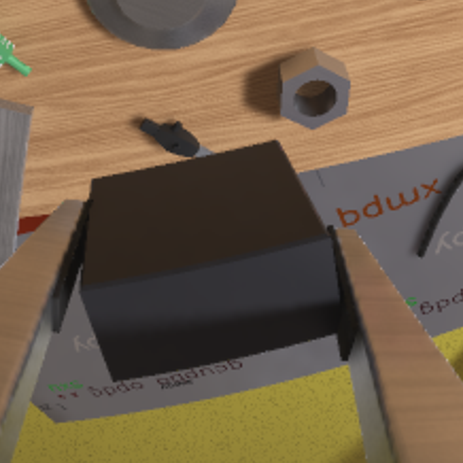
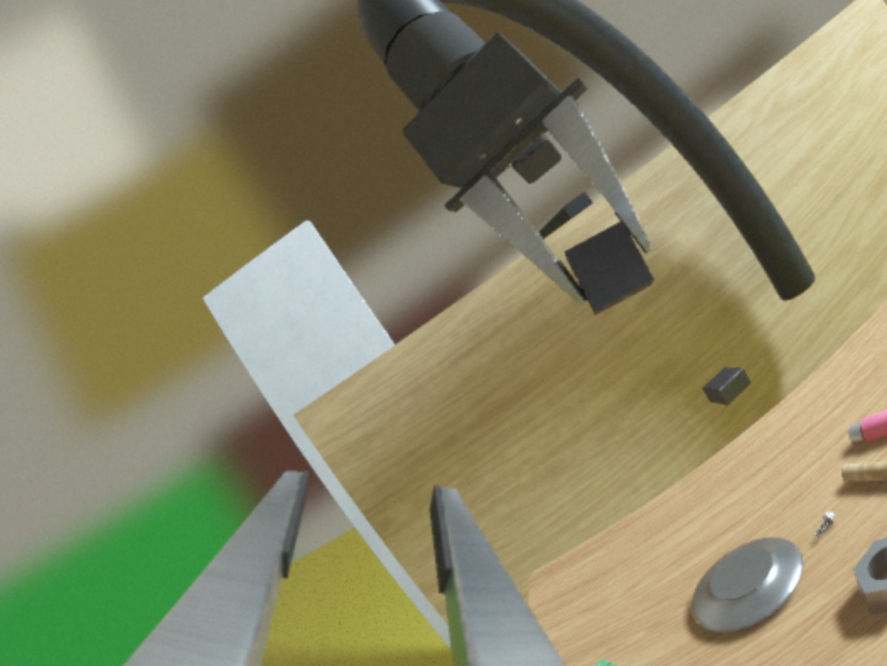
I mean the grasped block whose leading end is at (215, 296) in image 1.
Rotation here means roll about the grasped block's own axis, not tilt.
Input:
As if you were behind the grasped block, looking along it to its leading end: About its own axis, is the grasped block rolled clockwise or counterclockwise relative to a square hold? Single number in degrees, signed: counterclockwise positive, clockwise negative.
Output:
8

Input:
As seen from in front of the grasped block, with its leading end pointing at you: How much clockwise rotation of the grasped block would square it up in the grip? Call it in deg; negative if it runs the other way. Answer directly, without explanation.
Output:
-8

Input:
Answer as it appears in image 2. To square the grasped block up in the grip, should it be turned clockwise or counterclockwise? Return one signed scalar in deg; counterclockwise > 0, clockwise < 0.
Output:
8

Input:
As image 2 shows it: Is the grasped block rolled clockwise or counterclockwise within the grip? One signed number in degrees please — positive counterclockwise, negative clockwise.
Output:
-8
